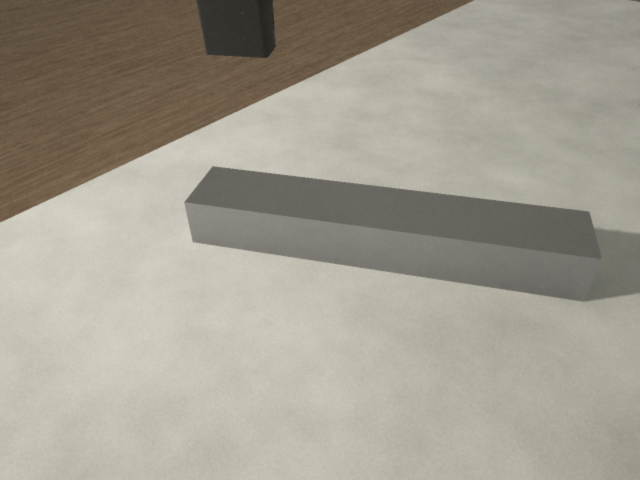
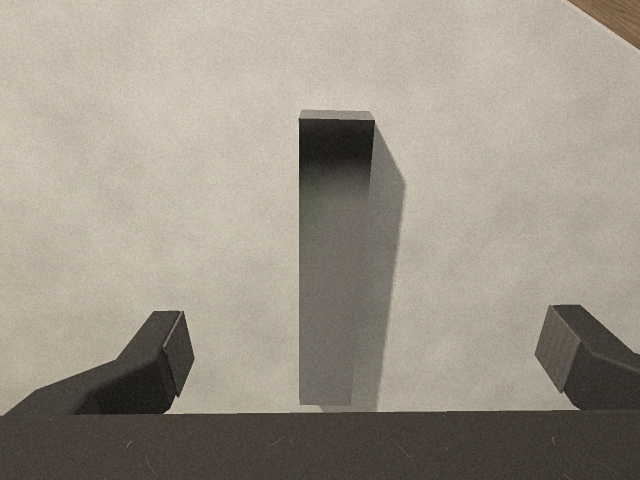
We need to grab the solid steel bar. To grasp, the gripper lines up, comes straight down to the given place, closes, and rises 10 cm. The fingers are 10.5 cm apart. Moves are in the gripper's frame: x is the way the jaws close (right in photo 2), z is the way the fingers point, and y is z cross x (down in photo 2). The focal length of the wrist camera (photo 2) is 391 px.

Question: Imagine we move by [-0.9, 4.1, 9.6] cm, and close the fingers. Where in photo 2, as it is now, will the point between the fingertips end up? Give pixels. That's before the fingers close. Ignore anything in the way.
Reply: [331, 276]

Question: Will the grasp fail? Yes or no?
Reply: No

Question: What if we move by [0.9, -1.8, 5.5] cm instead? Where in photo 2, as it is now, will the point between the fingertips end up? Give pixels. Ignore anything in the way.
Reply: [375, 207]

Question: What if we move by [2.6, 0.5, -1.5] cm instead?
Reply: [466, 382]

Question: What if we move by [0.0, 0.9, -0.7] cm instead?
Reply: [365, 372]

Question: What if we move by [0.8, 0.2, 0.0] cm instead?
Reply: [391, 336]

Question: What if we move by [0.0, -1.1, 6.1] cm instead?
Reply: [351, 217]

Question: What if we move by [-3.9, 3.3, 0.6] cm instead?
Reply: [249, 396]

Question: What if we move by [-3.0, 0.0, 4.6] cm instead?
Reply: [279, 258]

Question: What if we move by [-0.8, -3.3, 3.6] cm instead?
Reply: [332, 187]
